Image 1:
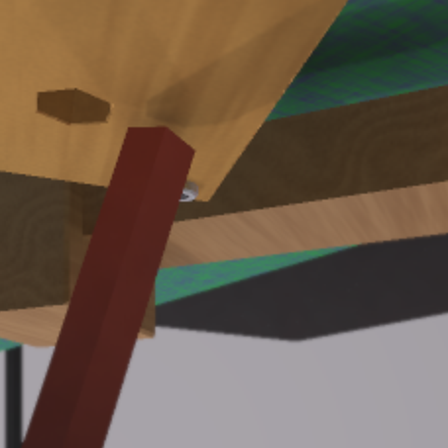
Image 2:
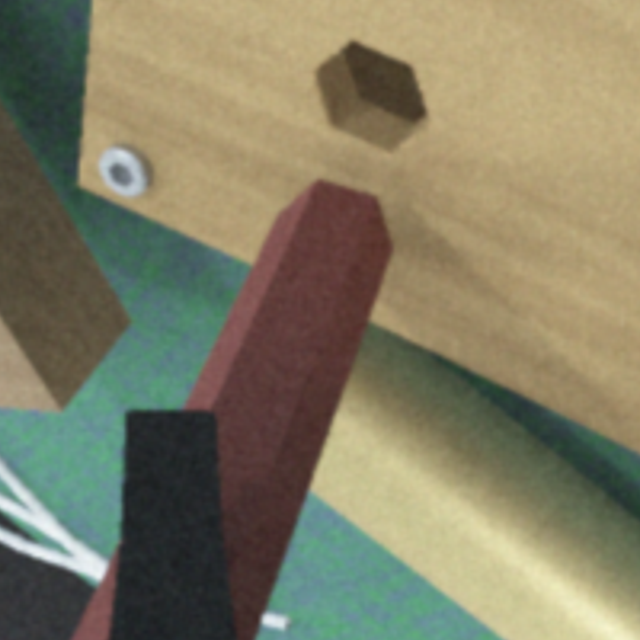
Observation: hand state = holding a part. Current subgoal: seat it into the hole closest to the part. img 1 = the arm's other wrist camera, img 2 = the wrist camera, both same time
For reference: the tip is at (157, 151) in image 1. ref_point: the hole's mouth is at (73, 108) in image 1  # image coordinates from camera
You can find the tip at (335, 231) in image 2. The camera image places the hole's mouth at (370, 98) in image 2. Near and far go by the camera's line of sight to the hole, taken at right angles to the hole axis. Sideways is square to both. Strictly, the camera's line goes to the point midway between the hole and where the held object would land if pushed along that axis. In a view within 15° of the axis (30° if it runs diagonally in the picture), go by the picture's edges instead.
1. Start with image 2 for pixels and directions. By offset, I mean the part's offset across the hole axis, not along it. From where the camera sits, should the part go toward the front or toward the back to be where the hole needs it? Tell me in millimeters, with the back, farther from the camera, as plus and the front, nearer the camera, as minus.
-10.2 mm

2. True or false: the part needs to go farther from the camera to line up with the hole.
False

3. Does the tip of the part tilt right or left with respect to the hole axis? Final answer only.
left
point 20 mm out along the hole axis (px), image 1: (53, 264)
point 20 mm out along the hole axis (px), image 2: (255, 231)
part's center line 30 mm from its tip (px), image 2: (250, 435)
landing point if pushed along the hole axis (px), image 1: (161, 118)
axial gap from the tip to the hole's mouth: 4.1 mm

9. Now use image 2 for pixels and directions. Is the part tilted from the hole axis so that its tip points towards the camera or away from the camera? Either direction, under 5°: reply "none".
away

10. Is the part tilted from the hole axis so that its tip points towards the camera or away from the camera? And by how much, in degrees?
away, 15°
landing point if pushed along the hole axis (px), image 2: (356, 205)
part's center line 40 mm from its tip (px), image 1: (64, 439)

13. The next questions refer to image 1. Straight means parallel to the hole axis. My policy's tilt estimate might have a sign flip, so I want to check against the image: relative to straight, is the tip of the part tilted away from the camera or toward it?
The tip is tilted away from the camera.

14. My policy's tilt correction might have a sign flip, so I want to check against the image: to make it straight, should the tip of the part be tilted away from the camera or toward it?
The tip should be tilted toward the camera.
